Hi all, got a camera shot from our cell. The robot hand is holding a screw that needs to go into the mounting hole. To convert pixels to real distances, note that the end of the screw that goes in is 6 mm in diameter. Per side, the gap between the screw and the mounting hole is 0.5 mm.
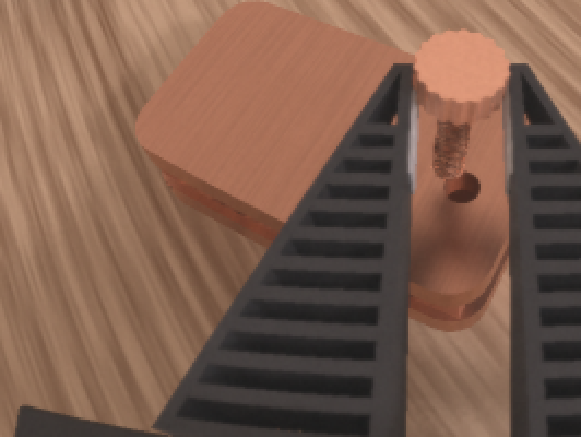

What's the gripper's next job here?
Swing the screw's rear end 5° to the left, pivoting on its lower end. Move the screw 2.6 mm to the right and 0.5 mm toward the viewer. Then push it straight in.
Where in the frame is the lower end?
(447, 167)
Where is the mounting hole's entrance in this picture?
(462, 187)
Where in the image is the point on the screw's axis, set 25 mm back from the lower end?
(460, 80)
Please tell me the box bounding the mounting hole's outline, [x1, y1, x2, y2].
[443, 171, 480, 203]
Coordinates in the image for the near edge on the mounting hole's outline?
(462, 203)
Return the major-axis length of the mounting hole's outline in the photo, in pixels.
37 px
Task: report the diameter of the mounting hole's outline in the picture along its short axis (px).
32 px
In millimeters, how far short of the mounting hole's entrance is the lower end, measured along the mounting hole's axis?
6.6 mm
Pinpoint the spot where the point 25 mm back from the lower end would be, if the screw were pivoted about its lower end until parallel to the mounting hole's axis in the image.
(446, 83)
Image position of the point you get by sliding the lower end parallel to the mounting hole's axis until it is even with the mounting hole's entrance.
(448, 184)
